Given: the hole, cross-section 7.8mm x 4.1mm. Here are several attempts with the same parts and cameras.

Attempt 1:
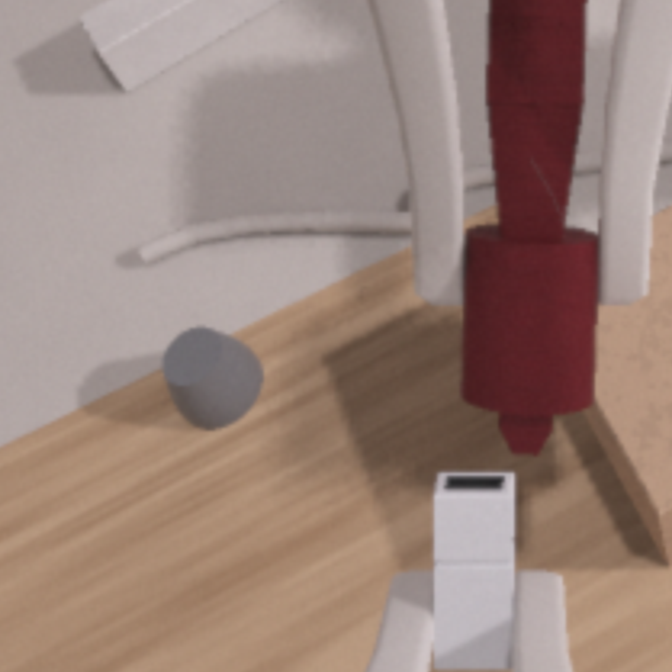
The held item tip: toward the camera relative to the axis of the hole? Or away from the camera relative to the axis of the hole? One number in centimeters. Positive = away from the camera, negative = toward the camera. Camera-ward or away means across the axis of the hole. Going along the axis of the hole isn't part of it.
0.40
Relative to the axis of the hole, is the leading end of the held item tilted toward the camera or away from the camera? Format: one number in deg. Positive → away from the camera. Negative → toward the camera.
0
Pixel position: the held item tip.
(525, 452)
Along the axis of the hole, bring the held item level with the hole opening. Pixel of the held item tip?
(525, 467)

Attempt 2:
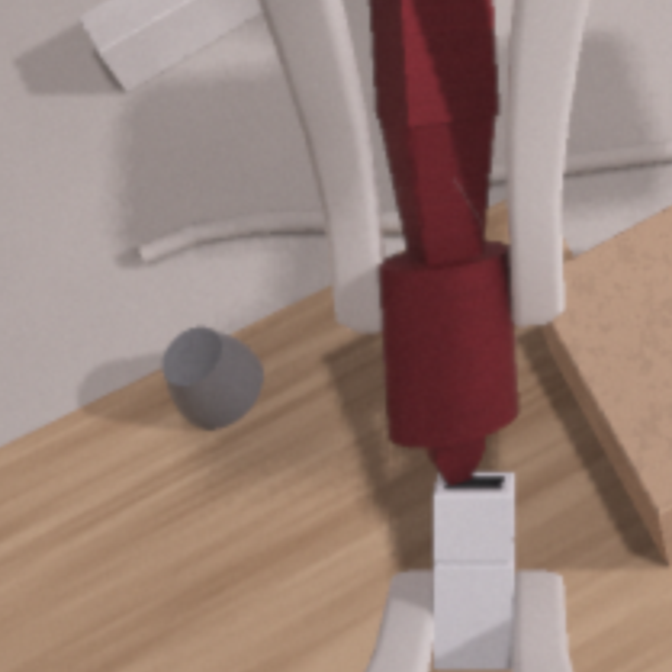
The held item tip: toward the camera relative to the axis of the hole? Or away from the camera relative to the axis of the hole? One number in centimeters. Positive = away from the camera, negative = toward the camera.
0.05
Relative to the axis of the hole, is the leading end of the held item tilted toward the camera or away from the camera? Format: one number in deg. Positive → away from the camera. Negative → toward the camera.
0
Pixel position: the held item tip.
(458, 479)
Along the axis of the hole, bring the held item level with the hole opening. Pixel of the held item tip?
(458, 481)
